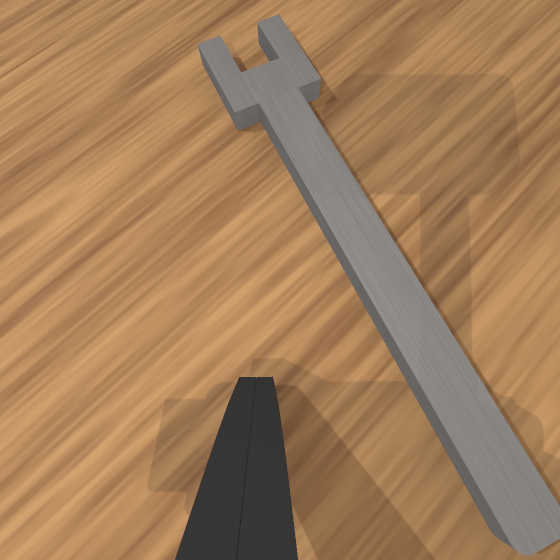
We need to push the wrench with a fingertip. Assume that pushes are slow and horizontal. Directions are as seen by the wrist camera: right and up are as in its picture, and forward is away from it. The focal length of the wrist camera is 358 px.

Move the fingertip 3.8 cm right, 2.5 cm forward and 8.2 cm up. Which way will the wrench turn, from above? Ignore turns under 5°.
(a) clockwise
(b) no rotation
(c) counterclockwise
b
